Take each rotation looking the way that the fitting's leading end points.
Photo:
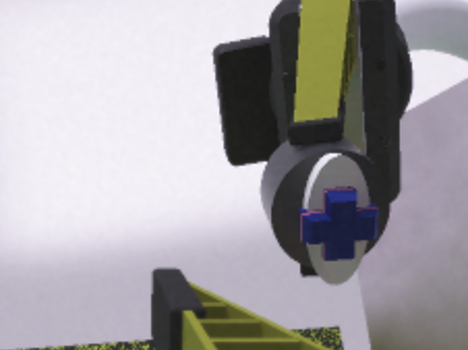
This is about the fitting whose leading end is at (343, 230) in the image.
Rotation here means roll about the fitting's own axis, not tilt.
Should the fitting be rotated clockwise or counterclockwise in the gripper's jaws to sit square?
Clockwise

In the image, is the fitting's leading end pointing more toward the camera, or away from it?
Toward
